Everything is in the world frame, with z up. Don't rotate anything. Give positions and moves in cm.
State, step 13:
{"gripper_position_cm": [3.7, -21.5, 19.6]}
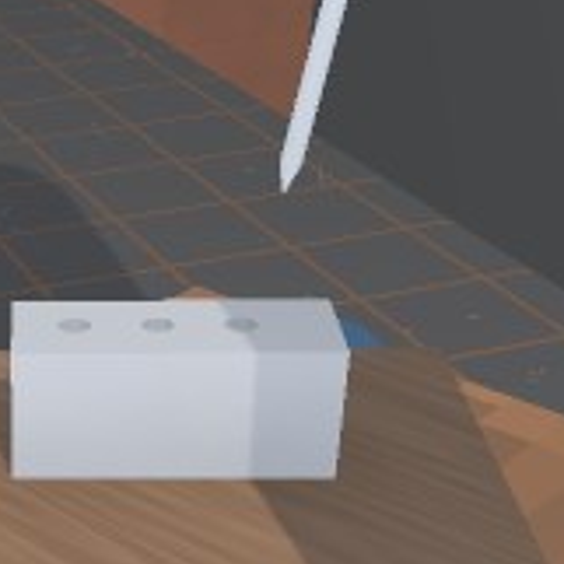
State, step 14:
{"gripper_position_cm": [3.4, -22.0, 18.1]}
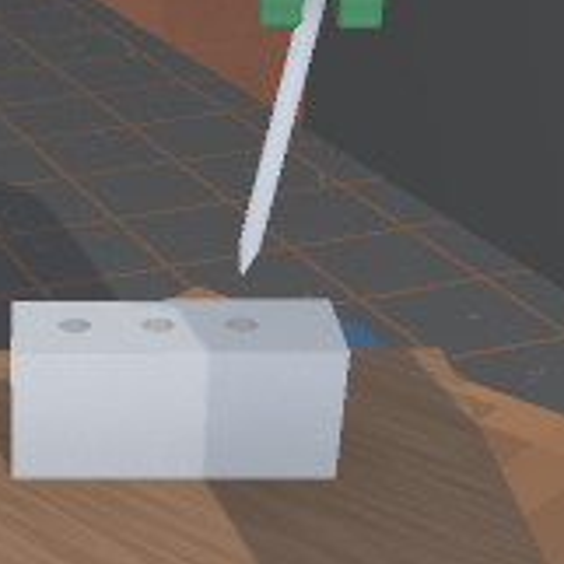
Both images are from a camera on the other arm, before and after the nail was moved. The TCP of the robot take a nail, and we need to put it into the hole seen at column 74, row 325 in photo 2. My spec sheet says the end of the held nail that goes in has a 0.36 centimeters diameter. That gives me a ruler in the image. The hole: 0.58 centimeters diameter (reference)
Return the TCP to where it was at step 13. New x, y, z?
[3.7, -21.5, 19.6]
